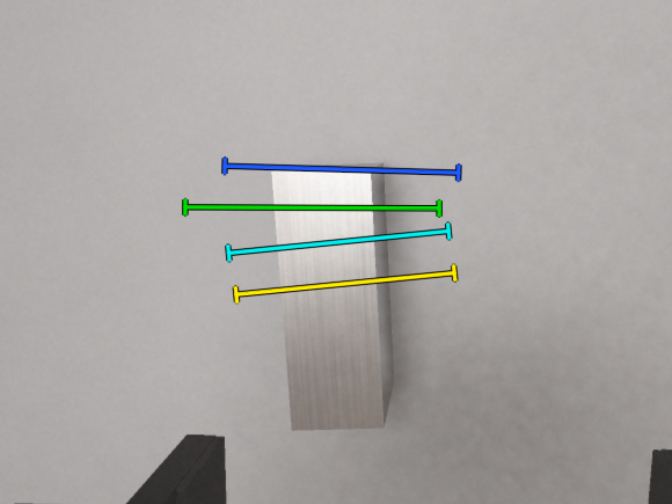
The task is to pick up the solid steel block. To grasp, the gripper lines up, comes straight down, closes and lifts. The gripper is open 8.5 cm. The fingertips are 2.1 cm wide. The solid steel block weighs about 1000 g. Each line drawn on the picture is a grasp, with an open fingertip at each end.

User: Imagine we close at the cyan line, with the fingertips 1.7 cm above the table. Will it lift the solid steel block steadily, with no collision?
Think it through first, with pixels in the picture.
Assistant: Open fingertips: (228, 253) and (448, 231)
Way in: clear.
The fingers overlap it by 2.6 cm from their tips.
Width at the pads: 3.4 cm
Once gripped, the pads press on it head-on.
Weight: about 1000 g
Center of mass: (340, 289), 1.7 cm horizontally from the middle of where it's gripped
The pads can hold that.
Answer: Yes
